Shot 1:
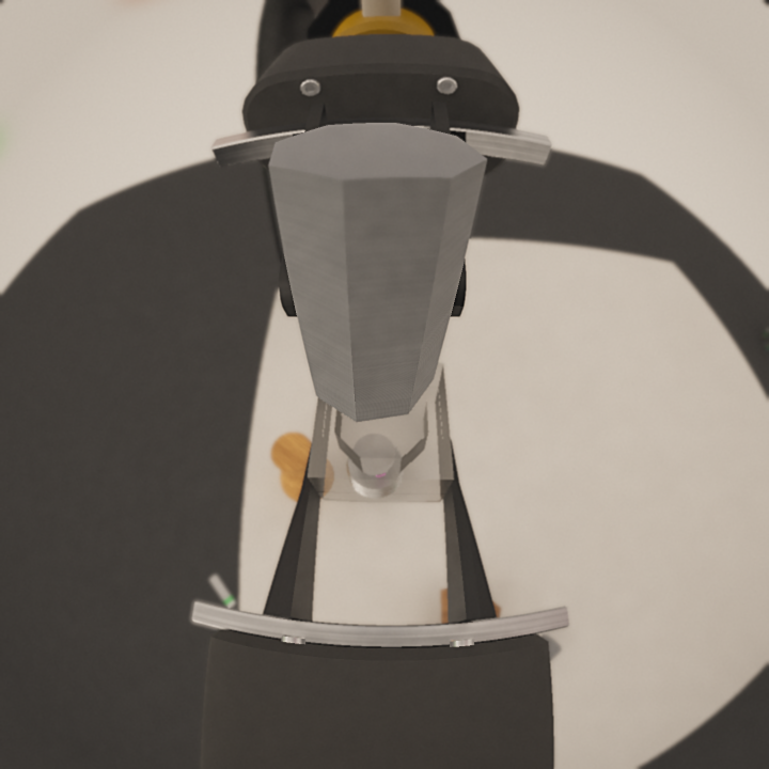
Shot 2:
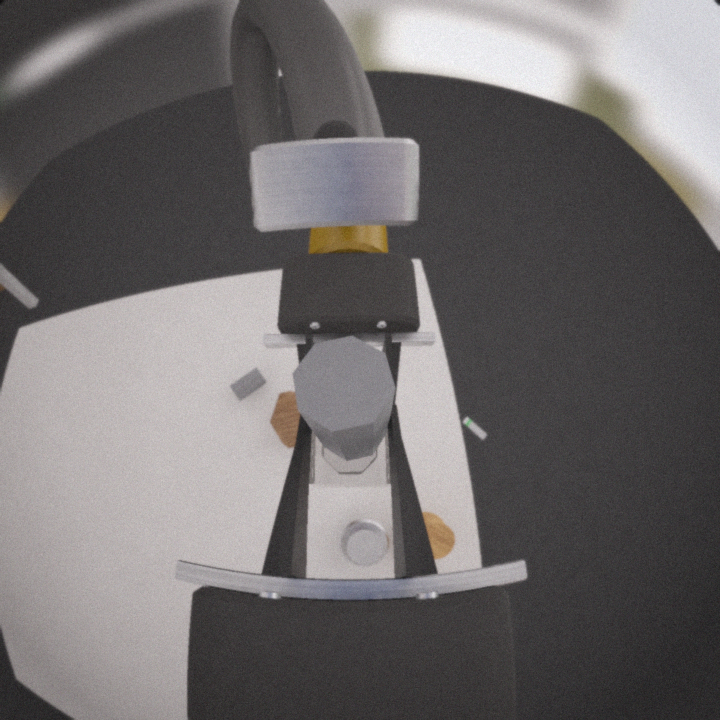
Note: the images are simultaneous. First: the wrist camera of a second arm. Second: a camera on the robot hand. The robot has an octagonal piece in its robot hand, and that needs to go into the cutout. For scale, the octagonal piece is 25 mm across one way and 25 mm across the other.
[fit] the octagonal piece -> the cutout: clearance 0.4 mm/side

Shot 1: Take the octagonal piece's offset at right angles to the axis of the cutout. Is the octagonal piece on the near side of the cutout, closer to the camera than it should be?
Yes
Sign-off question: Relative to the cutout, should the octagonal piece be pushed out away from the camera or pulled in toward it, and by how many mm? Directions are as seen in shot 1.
Out away from the camera, 2 mm
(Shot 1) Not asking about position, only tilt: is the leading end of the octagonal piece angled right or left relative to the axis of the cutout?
Left
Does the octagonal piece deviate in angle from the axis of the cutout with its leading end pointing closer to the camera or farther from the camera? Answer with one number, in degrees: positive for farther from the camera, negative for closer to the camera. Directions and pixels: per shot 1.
0.9
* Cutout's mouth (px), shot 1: [381, 415]
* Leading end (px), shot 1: [371, 367]
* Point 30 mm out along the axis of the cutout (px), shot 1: [379, 343]
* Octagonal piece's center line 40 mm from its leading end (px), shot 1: [374, 188]
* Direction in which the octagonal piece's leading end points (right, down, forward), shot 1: [-0.03, 0.54, 0.84]
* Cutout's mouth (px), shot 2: [349, 444]
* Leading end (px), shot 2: [352, 427]
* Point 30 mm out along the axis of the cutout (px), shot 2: [347, 428]
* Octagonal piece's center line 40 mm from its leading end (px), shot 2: [344, 390]
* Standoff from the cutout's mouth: 24 mm
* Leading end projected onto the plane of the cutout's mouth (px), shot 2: [353, 440]
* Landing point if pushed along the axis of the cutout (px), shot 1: [375, 420]
